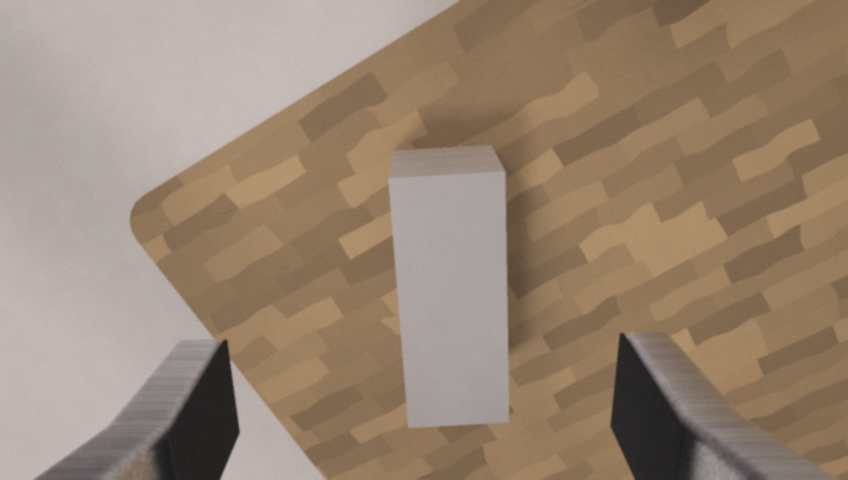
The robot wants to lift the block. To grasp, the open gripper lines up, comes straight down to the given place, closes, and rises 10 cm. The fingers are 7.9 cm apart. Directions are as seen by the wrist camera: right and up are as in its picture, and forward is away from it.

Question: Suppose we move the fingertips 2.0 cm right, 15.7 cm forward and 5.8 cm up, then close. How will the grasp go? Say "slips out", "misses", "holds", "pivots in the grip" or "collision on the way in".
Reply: holds

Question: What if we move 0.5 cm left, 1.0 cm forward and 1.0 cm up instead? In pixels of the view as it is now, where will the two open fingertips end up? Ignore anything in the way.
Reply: (224, 330) and (578, 324)

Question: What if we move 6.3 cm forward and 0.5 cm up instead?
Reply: (295, 324) and (552, 320)

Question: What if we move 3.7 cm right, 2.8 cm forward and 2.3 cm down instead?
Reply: (415, 453) and (729, 448)
